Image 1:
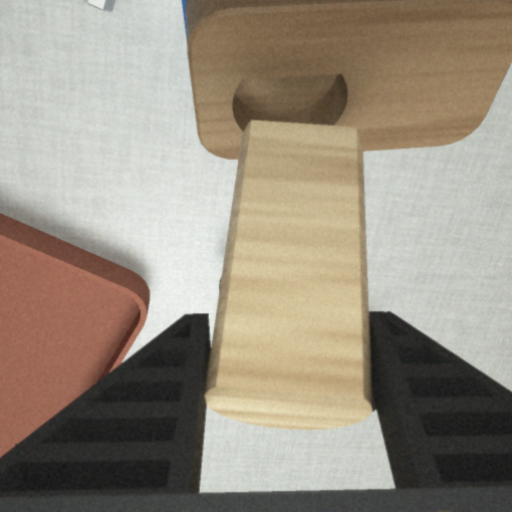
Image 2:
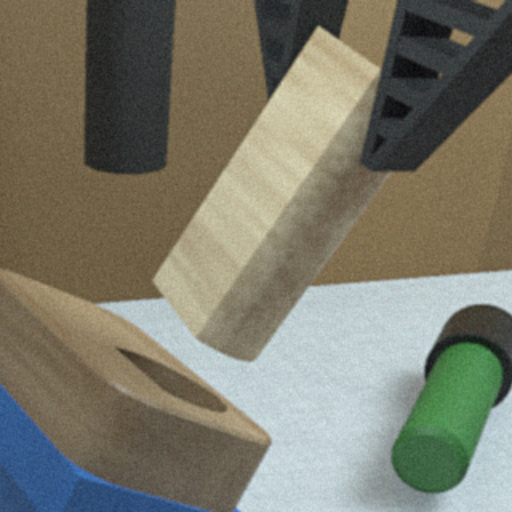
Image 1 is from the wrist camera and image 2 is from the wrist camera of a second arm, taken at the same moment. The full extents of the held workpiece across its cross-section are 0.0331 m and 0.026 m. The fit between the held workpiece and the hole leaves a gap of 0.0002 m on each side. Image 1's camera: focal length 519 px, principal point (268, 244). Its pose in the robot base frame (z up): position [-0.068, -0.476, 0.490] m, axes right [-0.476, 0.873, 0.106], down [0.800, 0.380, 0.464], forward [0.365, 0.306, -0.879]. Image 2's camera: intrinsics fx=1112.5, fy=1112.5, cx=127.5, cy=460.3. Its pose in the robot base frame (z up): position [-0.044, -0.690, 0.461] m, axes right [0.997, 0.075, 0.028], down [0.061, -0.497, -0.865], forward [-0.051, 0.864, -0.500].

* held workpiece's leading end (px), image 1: (301, 149)
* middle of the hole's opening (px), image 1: (290, 104)
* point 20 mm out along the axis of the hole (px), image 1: (300, 155)
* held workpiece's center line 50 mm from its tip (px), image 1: (292, 315)
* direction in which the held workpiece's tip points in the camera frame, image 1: [0.08, -0.83, 0.55]
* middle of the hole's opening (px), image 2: (168, 379)
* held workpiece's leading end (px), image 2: (201, 320)
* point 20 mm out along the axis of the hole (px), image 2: (205, 307)
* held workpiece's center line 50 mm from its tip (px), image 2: (322, 144)
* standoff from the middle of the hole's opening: 17 mm
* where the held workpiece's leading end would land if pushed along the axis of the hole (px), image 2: (171, 379)
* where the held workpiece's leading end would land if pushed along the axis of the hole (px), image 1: (293, 108)
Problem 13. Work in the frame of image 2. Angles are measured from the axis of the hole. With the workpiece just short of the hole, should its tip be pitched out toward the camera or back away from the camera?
Out toward the camera
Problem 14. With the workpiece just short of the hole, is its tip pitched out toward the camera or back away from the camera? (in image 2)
Back away from the camera
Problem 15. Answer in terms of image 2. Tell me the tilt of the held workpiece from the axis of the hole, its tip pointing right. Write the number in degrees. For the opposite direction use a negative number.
-7
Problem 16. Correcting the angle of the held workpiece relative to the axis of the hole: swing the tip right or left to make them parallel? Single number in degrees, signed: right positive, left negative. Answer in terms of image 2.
+7
